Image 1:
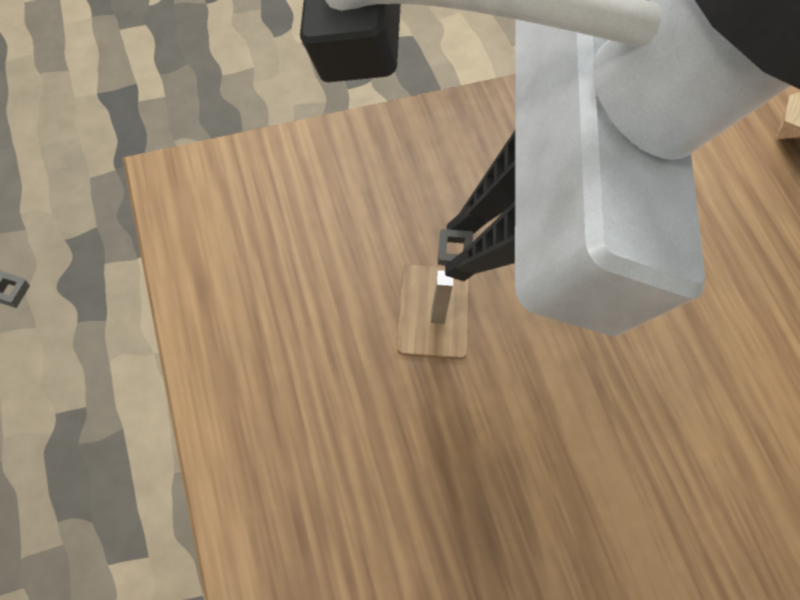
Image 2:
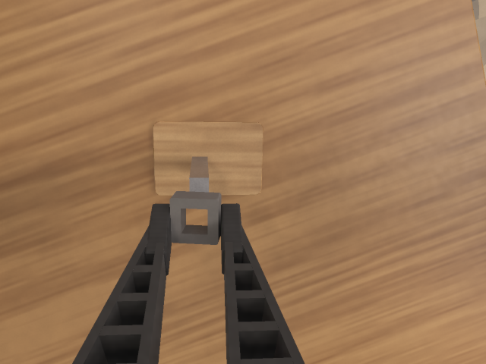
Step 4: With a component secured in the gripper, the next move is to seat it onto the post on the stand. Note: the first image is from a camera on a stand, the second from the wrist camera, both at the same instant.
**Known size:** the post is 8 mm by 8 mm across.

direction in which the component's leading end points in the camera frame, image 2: [0.07, -0.27, 0.96]

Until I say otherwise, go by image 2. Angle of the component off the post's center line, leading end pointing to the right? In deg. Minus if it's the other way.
10

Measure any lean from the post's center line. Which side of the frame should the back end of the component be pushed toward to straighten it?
Right
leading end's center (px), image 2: (198, 213)
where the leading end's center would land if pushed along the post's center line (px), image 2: (199, 191)
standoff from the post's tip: 28.2 mm
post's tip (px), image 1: (445, 278)
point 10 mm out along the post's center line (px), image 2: (198, 193)
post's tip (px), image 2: (199, 187)

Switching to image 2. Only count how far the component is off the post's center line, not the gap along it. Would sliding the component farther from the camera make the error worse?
Yes

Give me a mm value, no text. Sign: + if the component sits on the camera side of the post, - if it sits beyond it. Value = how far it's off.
-1.8
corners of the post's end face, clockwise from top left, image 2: (189, 177), (208, 177), (208, 196), (189, 196)
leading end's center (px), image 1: (454, 251)
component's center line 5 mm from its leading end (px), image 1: (455, 247)
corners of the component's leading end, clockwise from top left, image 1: (439, 234), (470, 237), (469, 267), (437, 265)
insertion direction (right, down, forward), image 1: [-0.04, 0.45, 0.89]
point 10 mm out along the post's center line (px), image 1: (447, 268)
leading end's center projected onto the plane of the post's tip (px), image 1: (448, 278)

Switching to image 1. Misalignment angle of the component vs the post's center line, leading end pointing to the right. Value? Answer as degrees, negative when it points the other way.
-3

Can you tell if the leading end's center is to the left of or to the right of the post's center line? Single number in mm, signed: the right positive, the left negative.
1.8

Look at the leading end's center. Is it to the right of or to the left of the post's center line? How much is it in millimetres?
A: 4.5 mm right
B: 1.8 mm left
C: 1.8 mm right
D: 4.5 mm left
C
